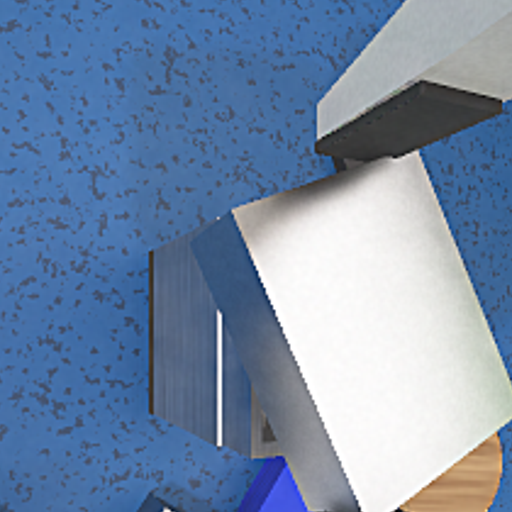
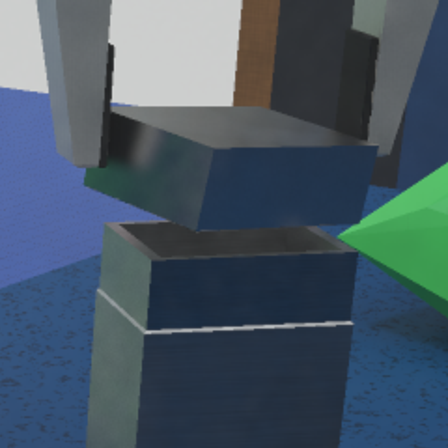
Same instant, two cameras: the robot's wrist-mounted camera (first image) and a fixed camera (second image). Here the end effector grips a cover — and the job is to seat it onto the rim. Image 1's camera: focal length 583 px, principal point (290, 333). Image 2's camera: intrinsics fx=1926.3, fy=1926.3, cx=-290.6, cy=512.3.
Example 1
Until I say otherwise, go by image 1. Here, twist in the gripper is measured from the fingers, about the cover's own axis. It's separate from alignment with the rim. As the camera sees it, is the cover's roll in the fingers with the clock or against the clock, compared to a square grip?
against the clock
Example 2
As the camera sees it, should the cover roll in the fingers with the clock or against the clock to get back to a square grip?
with the clock
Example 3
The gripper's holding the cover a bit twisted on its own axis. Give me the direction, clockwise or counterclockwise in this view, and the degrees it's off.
Counterclockwise, 23°
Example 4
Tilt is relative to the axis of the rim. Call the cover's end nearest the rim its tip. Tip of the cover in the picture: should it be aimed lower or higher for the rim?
higher
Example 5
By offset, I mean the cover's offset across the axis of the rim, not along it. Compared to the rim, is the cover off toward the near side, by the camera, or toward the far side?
Toward the near side, 4 mm.
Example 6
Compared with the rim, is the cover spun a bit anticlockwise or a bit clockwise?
anticlockwise
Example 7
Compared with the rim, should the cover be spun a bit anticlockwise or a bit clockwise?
clockwise
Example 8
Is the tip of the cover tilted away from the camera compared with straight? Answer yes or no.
no
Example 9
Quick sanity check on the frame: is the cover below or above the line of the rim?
Below
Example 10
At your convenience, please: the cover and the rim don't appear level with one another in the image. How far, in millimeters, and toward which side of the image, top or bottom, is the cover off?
Toward the bottom, 1 mm
